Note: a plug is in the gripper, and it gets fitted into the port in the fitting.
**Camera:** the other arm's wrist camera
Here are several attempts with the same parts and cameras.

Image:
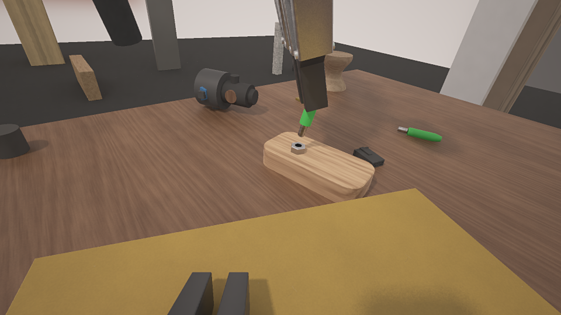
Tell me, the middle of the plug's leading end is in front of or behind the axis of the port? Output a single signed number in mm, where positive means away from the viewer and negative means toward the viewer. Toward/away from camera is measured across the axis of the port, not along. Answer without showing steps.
0.8

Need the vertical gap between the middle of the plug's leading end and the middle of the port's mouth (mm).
8.2

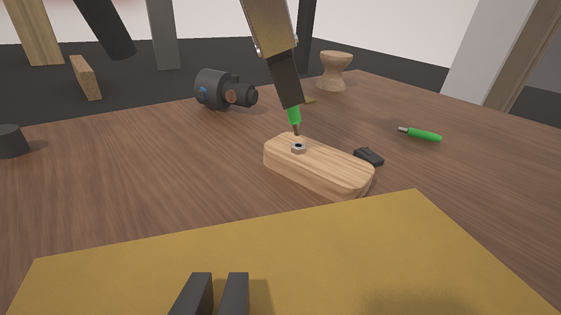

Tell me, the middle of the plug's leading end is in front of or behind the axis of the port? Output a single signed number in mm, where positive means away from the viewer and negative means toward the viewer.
-4.7

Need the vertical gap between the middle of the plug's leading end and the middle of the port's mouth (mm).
11.6

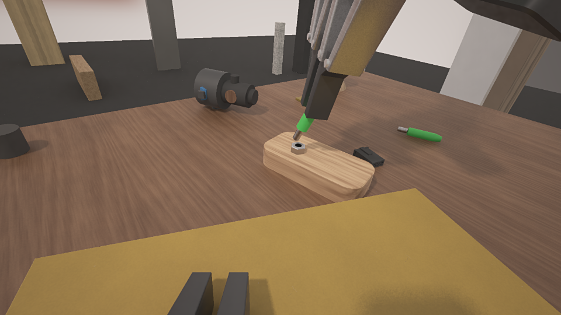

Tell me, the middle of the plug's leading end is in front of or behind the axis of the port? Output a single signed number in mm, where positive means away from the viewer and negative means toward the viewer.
-1.7

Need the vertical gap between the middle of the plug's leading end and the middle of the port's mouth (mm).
6.1

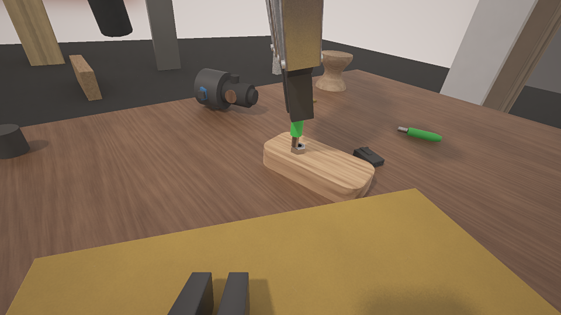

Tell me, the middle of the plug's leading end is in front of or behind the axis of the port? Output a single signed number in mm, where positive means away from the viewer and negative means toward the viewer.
-5.7

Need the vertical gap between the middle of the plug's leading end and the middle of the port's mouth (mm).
1.5

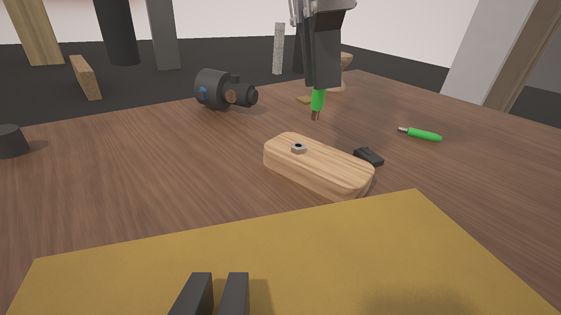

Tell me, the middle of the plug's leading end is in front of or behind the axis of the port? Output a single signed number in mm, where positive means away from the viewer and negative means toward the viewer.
-0.9

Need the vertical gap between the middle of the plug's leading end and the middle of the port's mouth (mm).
24.7

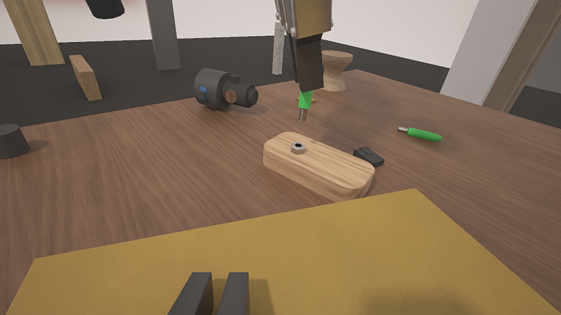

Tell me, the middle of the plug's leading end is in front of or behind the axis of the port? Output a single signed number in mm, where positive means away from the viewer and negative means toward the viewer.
1.4

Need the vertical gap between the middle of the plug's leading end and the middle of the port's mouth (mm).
20.9

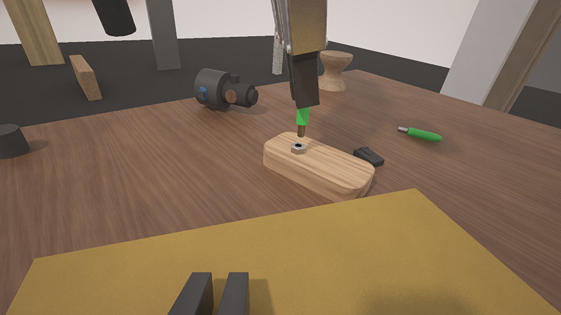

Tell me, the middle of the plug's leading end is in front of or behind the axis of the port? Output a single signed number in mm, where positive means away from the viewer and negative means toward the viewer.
-2.9

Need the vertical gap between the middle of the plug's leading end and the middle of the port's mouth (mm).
9.5

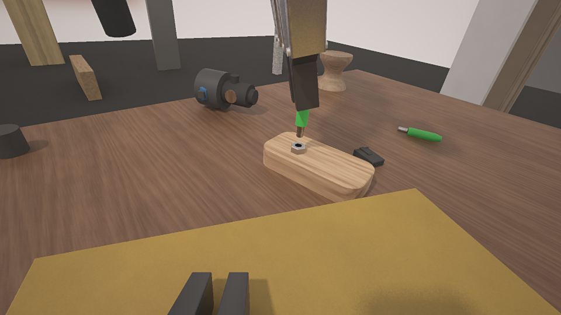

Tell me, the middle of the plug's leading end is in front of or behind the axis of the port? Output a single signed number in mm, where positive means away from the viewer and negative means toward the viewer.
0.0

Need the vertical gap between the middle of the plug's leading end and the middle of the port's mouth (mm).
7.8
